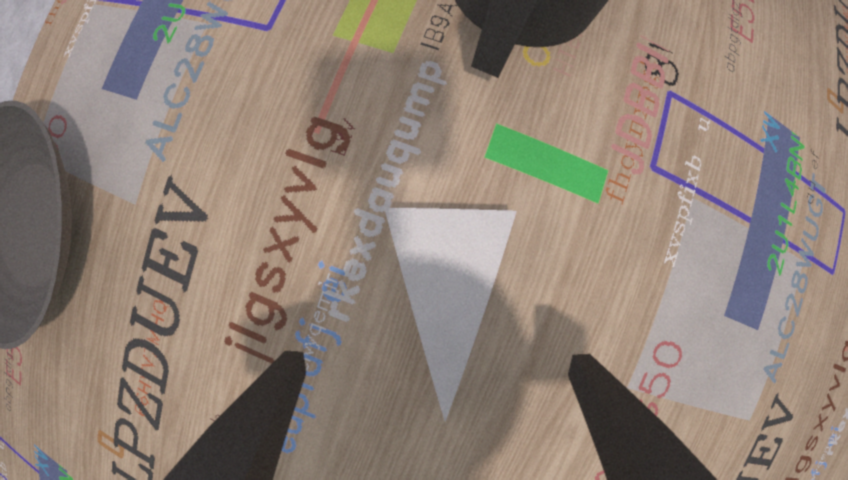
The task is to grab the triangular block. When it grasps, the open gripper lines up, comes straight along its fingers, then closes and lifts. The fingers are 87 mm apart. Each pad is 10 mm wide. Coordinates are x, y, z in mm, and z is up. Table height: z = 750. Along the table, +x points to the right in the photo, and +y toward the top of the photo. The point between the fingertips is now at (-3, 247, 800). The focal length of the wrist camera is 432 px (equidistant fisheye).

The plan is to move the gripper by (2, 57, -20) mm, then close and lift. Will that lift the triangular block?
No
